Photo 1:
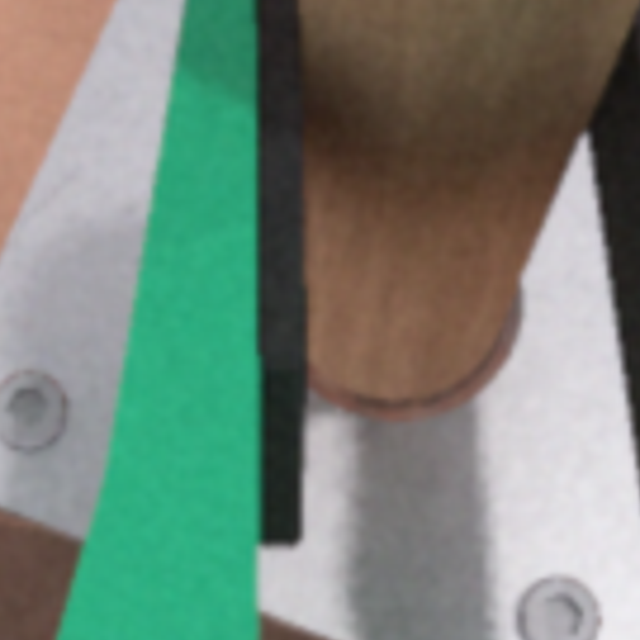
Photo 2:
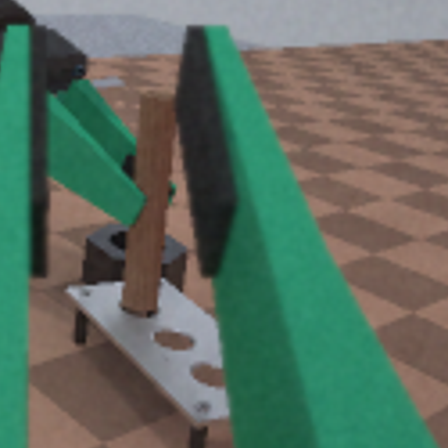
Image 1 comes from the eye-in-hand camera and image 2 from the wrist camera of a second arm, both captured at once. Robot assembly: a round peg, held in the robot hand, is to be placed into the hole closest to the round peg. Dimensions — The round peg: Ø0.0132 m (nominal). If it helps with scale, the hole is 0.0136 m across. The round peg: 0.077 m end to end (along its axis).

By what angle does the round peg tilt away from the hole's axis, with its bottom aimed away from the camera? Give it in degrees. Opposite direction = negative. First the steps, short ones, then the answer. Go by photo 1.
Bottom at (393, 287)
30 mm back along its center line: (435, 111)
If it were straight, that would be at (435, 89)
The difference has a component of 21.6 px nearer to the camera
At about 19.97 px/mm, that's 21.6 / 19.97 = 1.1 mm
Its rear end leans asin(1.1 / 30) = 2° that way, so its bottom points further from the camera
Final answer: 2

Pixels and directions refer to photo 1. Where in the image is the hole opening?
(394, 294)

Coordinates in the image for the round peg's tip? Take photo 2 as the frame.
(139, 303)

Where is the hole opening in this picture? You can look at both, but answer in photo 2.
(139, 307)

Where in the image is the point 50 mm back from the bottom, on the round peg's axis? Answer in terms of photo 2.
(152, 170)

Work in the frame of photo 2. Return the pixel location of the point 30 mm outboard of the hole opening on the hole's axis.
(149, 229)

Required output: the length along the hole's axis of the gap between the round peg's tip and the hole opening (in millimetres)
1.5 mm

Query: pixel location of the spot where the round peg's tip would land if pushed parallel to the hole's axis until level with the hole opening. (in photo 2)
(139, 307)

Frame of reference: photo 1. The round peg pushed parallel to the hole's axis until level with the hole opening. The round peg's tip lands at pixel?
(392, 295)
